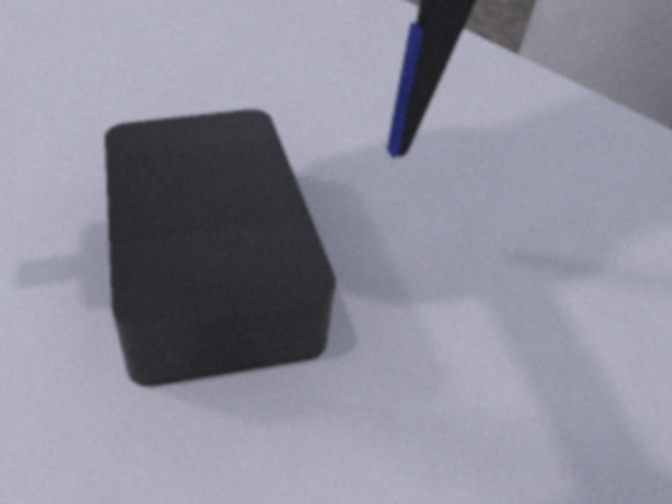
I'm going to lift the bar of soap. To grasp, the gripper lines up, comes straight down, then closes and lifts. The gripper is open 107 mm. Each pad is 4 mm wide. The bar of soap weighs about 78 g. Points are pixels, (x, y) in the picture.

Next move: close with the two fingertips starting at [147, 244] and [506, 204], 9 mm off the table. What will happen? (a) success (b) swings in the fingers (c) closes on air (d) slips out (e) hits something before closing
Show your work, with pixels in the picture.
Way in: a finger hits the bar of soap at [139, 202].
Answer: e
